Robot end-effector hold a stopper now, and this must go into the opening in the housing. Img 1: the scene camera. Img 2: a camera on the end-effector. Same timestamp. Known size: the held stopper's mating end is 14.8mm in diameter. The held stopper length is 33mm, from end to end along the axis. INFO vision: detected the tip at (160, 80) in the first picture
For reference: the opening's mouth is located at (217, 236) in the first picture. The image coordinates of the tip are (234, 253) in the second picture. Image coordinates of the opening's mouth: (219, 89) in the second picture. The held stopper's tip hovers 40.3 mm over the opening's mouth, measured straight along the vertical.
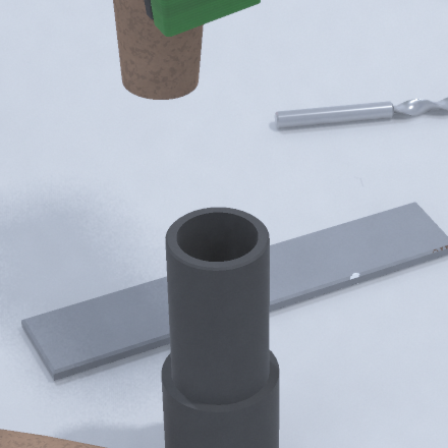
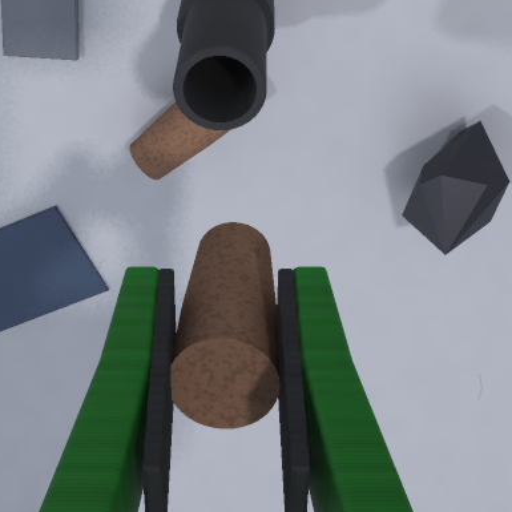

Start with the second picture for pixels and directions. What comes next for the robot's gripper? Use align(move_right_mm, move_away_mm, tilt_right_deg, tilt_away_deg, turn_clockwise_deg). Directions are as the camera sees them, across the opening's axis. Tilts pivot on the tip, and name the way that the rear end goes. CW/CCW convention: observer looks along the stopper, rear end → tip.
align(-4.8, -11.7, 1, 2, 0)

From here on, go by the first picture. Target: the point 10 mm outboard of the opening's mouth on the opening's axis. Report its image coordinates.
(216, 193)

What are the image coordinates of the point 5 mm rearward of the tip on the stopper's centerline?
(160, 54)

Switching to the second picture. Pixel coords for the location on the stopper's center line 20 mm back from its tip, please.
(228, 326)

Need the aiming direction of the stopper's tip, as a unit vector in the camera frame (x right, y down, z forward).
[0.05, -0.37, 0.93]

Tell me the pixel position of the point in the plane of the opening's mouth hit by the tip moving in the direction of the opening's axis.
(239, 141)

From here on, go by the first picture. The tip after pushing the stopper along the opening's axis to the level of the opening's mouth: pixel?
(169, 268)

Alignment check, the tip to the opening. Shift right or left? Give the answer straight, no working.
Right

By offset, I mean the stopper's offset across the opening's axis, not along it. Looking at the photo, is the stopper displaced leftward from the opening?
Yes

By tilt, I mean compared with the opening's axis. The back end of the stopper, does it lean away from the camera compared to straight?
Yes
